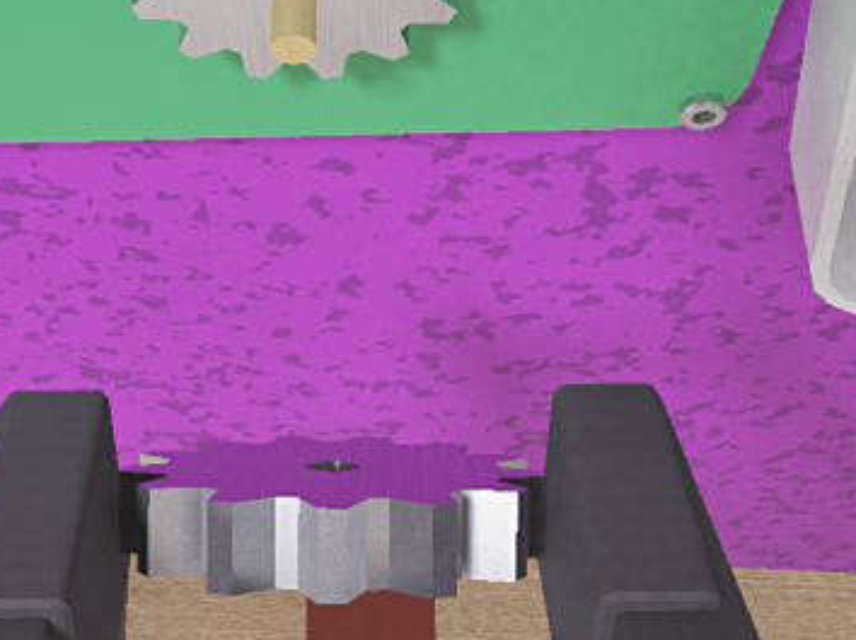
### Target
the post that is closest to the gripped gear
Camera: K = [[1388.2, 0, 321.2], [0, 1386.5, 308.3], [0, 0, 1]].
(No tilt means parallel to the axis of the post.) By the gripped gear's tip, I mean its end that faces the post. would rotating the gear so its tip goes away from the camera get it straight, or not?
yes

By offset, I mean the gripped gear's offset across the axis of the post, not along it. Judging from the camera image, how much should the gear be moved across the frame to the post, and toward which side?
4 mm toward the left
